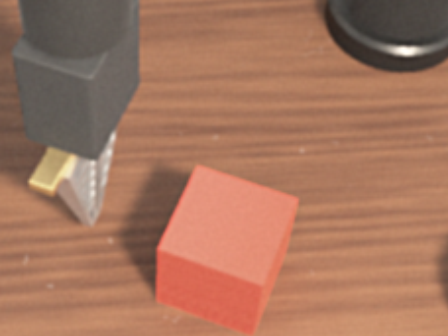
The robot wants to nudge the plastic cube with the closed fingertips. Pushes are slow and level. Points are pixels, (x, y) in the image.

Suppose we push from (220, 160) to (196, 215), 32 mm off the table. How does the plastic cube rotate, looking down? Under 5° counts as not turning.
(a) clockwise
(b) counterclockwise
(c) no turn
b
